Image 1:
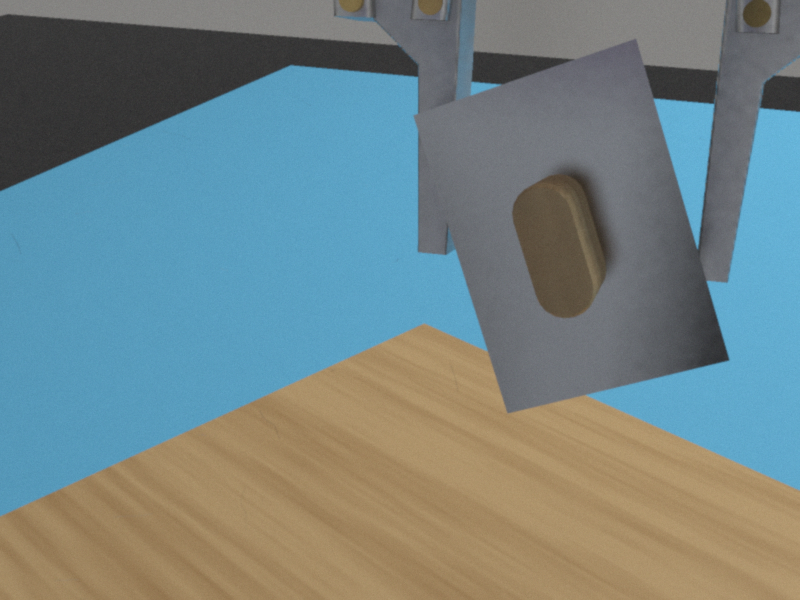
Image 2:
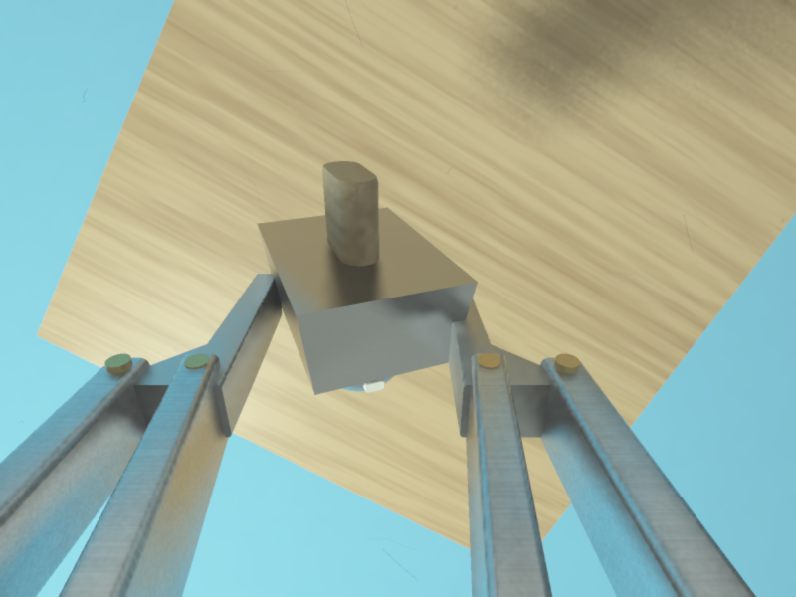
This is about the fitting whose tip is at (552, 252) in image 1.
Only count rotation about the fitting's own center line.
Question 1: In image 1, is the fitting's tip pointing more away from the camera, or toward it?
toward
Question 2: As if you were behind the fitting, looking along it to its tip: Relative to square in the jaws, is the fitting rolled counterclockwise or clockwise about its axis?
clockwise
